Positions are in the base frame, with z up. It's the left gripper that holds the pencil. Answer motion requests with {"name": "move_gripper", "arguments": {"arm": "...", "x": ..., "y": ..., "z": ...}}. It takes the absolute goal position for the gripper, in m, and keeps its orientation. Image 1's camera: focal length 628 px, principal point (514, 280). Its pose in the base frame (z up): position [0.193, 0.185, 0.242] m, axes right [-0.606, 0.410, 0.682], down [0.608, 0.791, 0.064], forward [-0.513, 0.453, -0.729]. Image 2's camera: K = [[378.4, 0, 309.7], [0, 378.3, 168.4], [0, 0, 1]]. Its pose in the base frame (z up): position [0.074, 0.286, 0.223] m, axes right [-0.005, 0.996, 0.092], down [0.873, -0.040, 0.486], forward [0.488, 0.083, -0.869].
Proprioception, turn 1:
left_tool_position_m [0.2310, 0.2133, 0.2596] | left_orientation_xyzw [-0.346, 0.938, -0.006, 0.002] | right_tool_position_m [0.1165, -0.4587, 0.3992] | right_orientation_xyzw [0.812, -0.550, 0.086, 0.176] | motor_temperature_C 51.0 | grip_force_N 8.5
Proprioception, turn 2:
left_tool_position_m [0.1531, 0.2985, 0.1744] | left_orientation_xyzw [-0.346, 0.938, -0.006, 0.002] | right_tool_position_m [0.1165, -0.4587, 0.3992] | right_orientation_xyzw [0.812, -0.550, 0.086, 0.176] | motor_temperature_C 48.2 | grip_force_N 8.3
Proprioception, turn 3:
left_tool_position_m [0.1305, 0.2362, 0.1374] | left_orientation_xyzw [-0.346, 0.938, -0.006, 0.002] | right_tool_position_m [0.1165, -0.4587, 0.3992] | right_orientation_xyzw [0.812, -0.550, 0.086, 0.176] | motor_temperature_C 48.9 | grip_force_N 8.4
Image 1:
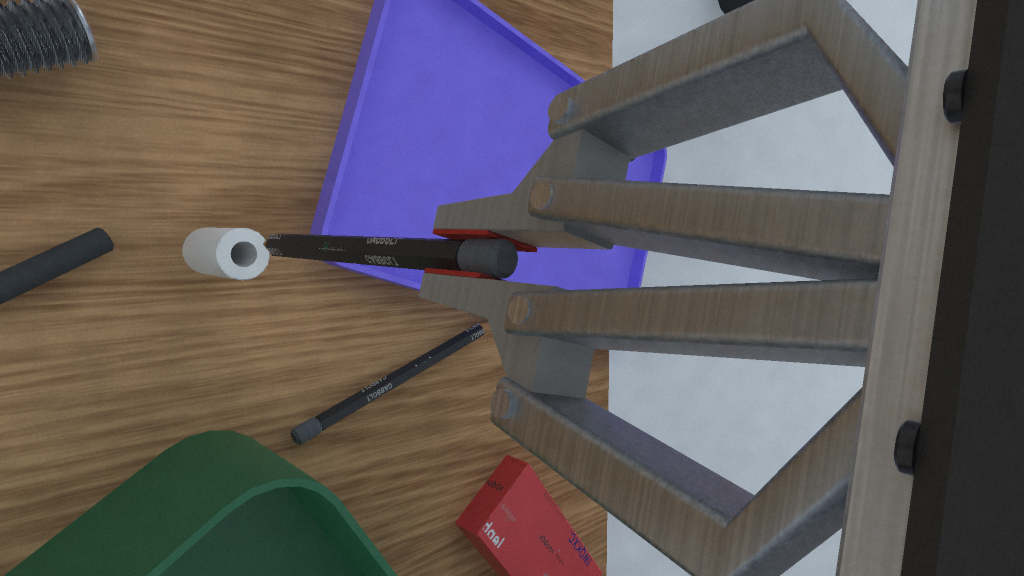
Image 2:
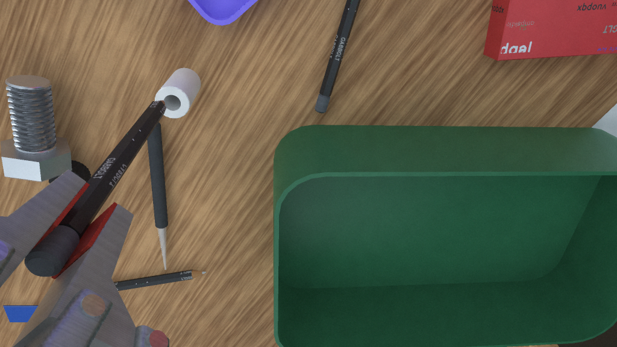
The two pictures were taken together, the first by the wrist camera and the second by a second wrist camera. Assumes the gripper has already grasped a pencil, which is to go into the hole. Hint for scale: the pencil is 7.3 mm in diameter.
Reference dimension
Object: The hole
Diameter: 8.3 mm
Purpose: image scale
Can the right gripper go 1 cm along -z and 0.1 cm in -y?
{"name": "move_gripper", "arguments": {"arm": "right", "x": 0.1165, "y": -0.4597, "z": 0.3892}}
